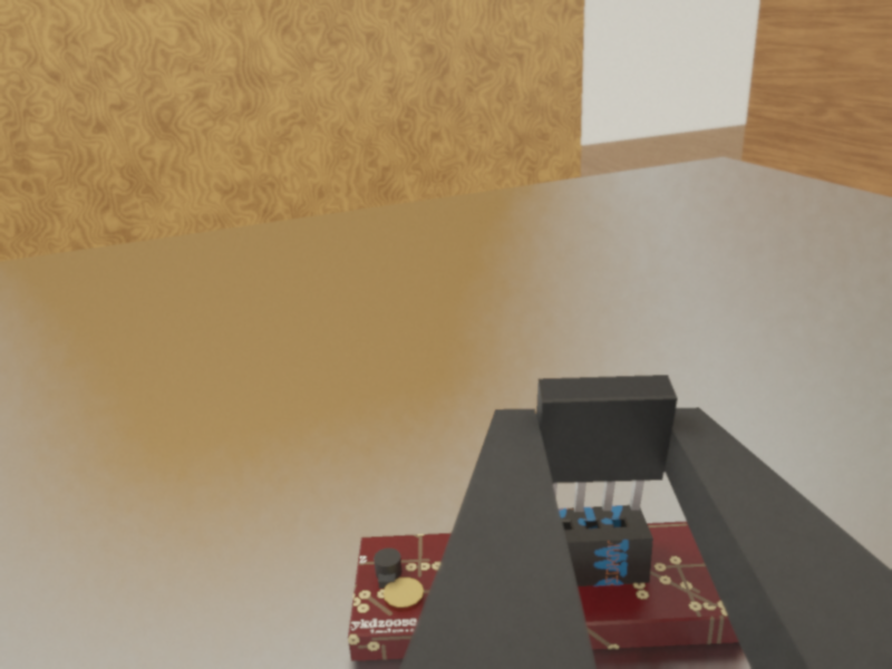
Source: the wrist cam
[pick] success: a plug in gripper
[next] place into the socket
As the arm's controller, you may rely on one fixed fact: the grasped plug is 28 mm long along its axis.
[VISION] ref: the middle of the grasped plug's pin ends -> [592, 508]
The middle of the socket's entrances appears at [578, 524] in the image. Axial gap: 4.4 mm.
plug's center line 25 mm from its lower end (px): [604, 401]
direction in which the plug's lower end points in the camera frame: [0.03, 0.82, 0.57]
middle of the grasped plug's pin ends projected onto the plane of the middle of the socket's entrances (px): [591, 527]
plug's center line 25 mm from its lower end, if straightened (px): [597, 386]

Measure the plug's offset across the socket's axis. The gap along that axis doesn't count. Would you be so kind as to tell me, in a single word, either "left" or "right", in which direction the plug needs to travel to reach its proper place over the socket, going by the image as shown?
left

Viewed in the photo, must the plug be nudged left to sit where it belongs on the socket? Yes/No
Yes

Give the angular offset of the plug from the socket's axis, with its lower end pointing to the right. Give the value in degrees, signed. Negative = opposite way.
-2.8

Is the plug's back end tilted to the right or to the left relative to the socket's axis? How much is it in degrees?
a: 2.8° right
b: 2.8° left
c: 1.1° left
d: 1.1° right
a

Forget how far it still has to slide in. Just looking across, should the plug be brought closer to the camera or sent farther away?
farther away

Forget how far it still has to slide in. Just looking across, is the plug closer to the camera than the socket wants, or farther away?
closer

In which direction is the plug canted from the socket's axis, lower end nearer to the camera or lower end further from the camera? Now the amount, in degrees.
further, 9.8°
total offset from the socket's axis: 2.5 mm
